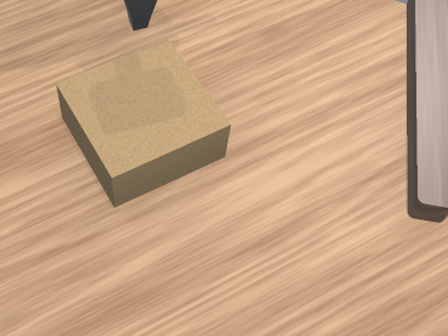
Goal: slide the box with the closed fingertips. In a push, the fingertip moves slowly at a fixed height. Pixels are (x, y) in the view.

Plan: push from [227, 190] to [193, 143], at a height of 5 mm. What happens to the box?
It slides, and turns counterclockwise by about 15° (seen from above).
